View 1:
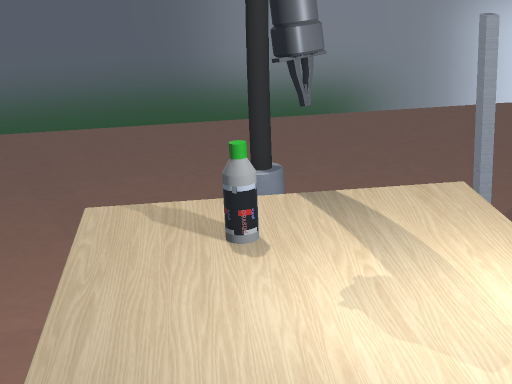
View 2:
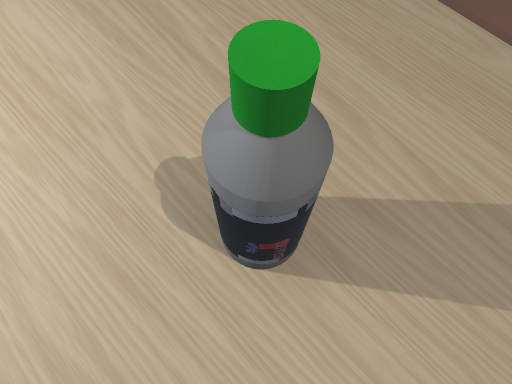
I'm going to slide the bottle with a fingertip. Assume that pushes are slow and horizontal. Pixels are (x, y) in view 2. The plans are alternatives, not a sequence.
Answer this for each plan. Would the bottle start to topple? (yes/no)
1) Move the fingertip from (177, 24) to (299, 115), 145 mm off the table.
yes
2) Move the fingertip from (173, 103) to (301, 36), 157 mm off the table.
yes
